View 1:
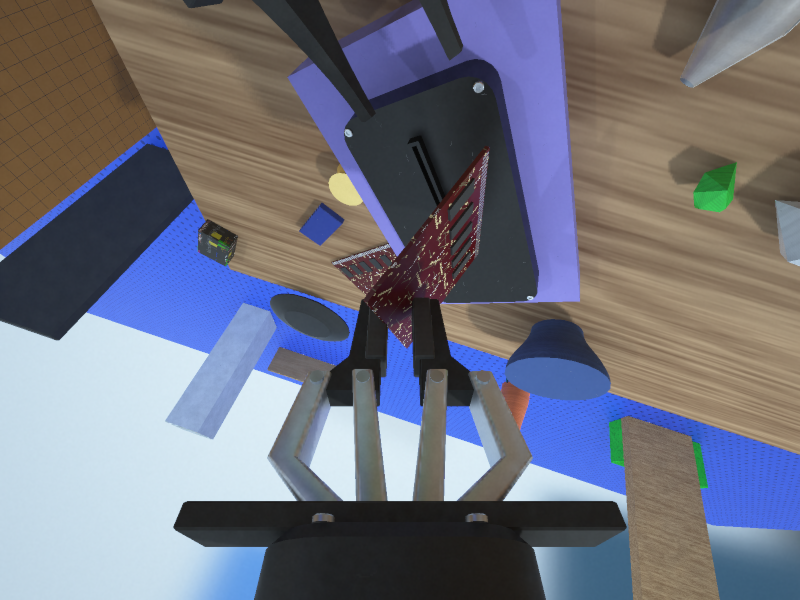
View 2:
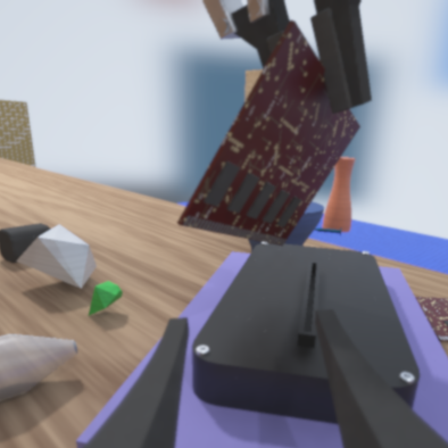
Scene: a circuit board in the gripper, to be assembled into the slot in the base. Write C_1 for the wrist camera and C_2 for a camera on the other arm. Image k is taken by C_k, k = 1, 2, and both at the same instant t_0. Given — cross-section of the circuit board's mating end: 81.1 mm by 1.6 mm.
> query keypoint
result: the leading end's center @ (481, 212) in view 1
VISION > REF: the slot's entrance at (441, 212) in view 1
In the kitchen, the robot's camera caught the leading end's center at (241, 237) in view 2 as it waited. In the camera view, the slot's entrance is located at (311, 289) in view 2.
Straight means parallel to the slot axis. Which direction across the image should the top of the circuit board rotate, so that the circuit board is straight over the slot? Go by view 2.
Left

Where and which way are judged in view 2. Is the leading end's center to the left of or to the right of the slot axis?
Left

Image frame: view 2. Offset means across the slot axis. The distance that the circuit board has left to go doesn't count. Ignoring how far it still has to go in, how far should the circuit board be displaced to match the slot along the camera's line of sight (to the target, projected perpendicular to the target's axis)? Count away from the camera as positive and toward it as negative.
+12.5 mm

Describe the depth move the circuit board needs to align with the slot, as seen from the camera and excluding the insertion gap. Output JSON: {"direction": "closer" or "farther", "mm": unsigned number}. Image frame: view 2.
{"direction": "farther", "mm": 12.5}

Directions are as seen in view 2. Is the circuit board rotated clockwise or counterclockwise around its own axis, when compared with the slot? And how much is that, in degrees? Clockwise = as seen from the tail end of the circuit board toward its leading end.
Clockwise, 24°

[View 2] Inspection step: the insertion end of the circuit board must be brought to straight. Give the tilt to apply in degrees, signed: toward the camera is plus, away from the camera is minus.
-5°
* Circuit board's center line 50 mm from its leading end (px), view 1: (414, 300)
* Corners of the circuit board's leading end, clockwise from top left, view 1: (485, 149), (489, 151), (478, 252), (476, 250)
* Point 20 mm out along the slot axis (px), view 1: (433, 237)
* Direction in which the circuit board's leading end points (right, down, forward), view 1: [0.60, -0.78, 0.15]
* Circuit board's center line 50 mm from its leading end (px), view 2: (309, 127)
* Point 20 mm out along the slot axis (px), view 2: (316, 248)
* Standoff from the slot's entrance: 25.9 mm
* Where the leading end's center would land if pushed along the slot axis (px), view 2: (239, 295)
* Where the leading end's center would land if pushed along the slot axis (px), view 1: (489, 178)

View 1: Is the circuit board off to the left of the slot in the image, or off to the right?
It's off to the right.
